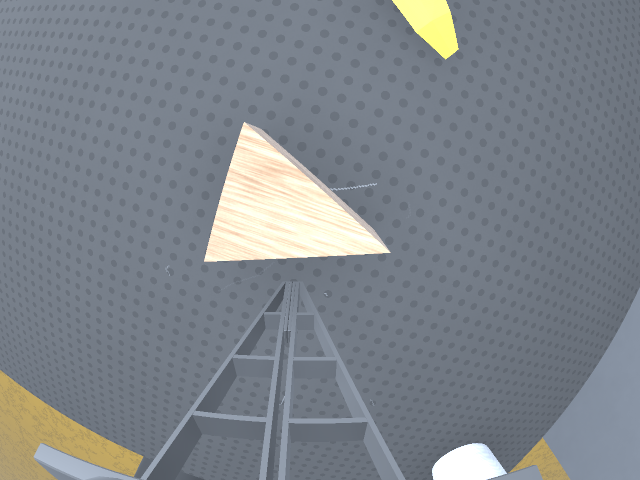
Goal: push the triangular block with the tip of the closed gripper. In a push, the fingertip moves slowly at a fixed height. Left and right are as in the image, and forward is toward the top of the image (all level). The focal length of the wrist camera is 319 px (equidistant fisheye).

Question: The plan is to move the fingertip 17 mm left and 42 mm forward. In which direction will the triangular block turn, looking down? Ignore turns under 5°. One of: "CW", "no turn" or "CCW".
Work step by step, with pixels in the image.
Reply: The push goes from (292, 287) to (249, 195).
In the image, it goes mostly up.
The center of mass is at (283, 205). Projected to the push's height, it's at (285, 201).
The push's line passes left of the center of mass.
Pushing up, left of the center of mass, turns it clockwise.
Answer: CW
